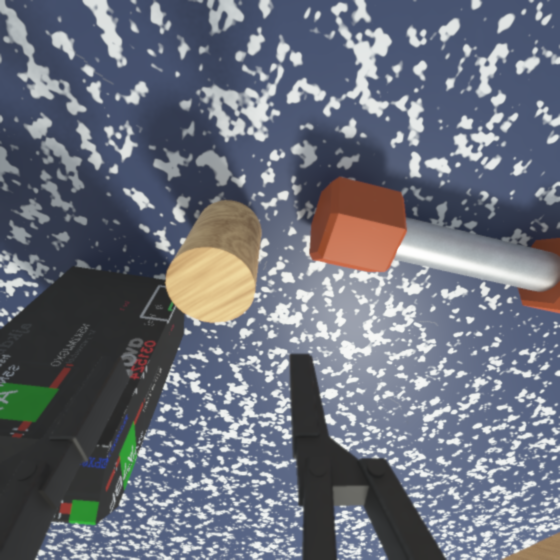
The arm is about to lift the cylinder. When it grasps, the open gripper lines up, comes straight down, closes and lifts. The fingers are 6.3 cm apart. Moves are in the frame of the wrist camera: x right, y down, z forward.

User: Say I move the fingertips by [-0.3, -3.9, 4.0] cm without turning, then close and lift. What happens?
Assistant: It's held firmly, and lifts cleanly.
